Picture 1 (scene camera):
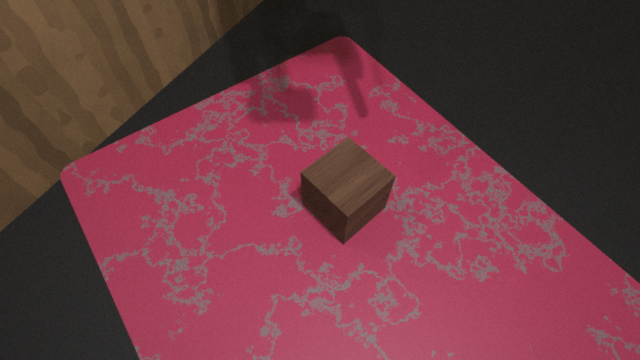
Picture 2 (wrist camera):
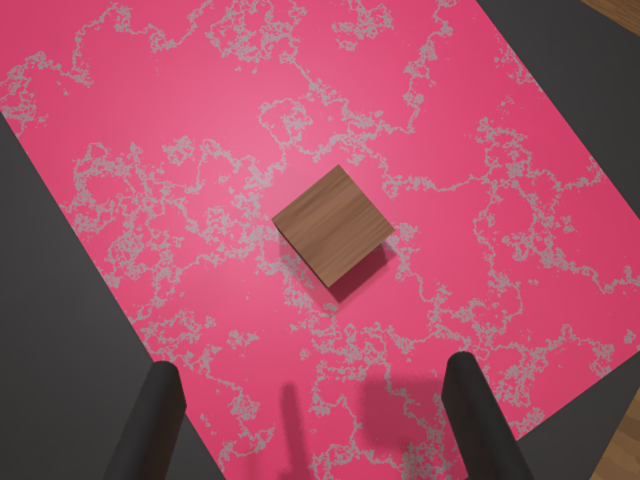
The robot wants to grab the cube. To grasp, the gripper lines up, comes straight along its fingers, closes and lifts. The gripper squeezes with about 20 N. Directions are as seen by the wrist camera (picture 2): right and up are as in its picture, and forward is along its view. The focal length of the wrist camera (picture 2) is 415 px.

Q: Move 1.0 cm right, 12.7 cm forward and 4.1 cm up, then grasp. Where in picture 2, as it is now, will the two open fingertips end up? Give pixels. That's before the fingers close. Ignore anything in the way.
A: [269, 243] and [397, 240]

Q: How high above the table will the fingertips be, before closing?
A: 3.8 cm

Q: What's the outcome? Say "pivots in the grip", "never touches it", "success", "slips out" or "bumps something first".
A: success

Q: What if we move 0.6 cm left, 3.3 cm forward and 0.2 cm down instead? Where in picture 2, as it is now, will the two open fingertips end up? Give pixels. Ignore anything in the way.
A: [197, 357] and [402, 350]

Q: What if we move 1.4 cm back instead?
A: [167, 401] and [457, 391]
